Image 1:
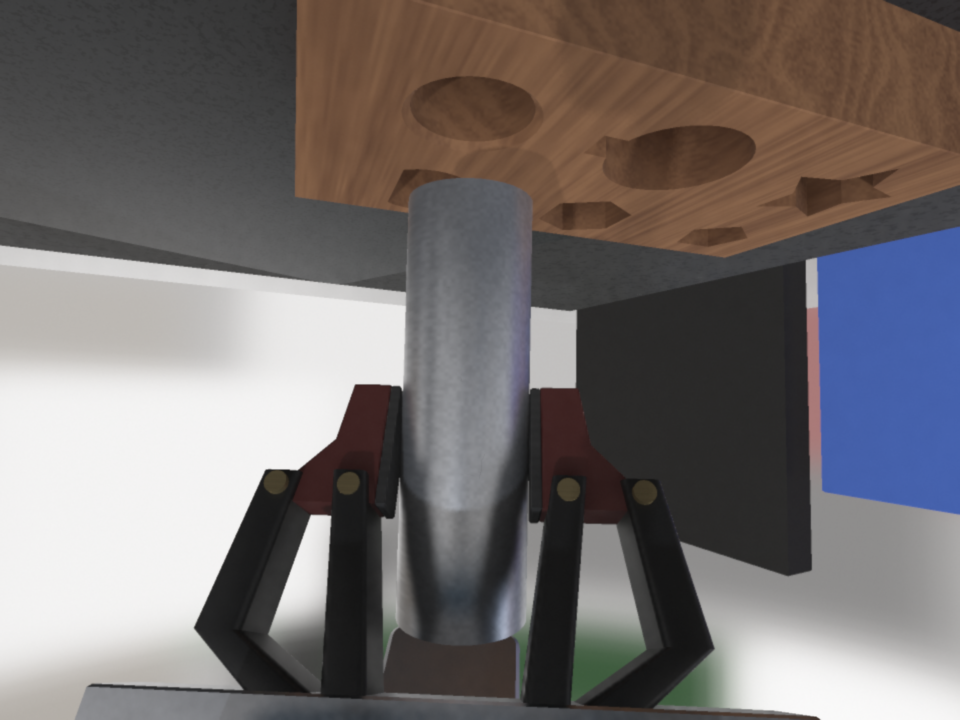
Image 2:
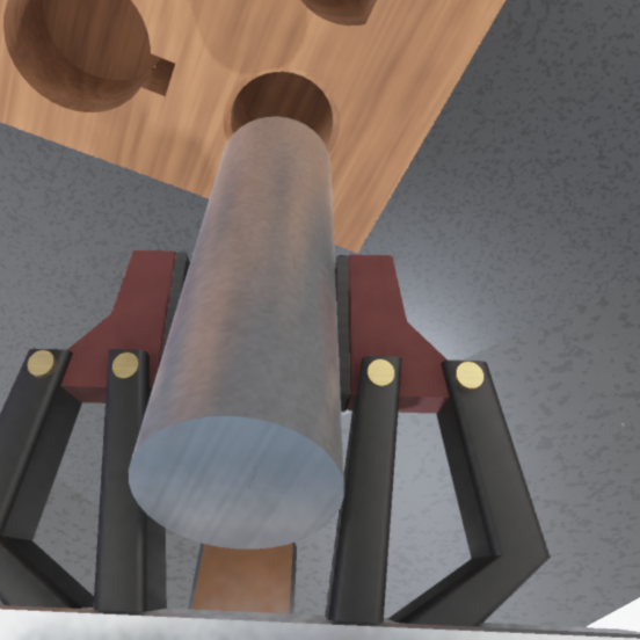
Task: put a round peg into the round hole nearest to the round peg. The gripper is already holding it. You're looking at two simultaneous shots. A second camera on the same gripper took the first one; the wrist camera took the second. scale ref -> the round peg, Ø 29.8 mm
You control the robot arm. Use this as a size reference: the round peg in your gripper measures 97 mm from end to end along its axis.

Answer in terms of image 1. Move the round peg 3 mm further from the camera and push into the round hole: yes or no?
Yes. It's already straight, so go ahead.
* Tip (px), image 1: [470, 203]
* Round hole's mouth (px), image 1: [472, 119]
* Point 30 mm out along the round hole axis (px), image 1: [470, 236]
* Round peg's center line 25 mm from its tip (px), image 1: [468, 305]
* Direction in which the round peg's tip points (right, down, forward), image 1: [0.02, -1.00, 0.07]
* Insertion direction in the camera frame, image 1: [0.02, -1.00, 0.07]
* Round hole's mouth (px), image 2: [281, 124]
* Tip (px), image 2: [276, 167]
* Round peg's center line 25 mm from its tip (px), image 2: [270, 216]
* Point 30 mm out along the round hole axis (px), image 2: [275, 170]
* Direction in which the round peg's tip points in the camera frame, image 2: [0.04, -0.53, 0.84]
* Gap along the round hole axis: 23 mm
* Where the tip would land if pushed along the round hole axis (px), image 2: [280, 133]
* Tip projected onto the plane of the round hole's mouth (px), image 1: [473, 112]
